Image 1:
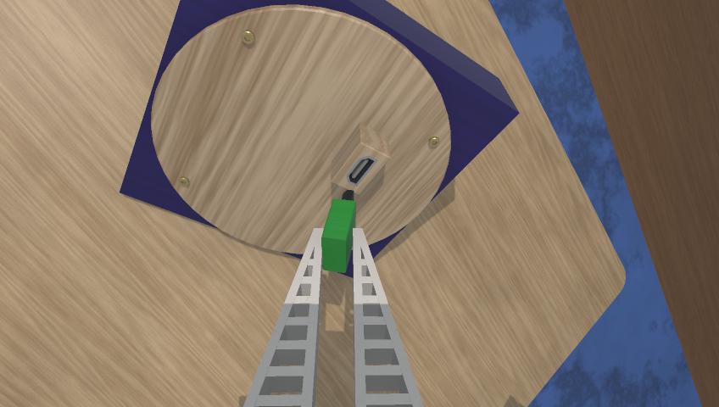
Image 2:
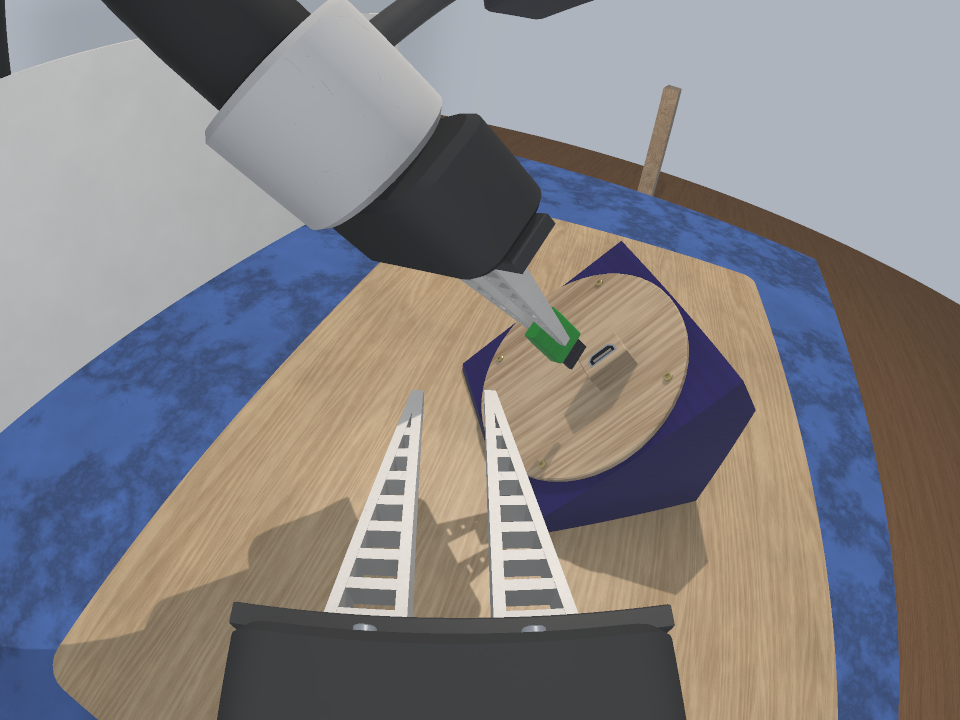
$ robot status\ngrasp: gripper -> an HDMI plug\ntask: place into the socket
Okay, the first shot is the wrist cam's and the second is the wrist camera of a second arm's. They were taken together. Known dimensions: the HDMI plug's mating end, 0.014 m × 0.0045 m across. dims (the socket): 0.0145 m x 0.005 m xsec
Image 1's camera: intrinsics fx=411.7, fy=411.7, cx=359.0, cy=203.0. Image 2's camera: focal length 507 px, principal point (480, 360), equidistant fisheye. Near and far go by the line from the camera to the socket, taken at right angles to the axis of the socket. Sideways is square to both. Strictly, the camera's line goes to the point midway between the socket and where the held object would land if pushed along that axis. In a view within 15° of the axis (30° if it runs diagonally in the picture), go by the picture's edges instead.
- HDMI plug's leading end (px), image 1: (348, 202)
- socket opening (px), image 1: (360, 170)
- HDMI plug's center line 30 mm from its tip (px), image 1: (334, 254)
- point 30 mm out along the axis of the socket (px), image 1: (361, 220)
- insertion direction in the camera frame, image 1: [-0.02, -0.68, 0.73]
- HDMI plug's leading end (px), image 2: (576, 357)
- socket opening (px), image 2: (601, 354)
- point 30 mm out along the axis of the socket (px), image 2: (573, 322)
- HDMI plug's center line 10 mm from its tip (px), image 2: (565, 346)
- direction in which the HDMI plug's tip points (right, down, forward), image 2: [0.68, 0.56, 0.47]
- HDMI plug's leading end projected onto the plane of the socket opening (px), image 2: (585, 367)
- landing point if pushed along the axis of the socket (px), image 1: (348, 187)
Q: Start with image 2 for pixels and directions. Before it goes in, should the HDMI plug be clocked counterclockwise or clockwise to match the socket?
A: clockwise
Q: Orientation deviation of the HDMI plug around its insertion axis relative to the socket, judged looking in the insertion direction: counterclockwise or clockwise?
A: counterclockwise
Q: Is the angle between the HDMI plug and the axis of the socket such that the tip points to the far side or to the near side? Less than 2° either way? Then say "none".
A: near side
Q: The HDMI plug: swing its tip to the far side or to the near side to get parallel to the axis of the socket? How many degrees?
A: far side, 10°
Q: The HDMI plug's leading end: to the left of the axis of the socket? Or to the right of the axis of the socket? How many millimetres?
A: left, 10.5 mm
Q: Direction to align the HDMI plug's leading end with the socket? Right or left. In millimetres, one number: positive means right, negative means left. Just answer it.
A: 10.5
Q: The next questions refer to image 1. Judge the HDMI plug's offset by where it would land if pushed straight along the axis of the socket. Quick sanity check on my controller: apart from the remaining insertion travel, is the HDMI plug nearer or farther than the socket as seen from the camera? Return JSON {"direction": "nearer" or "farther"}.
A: {"direction": "farther"}
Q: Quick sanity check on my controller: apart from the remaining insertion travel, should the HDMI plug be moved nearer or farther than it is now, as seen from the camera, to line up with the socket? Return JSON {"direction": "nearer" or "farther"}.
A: {"direction": "nearer"}
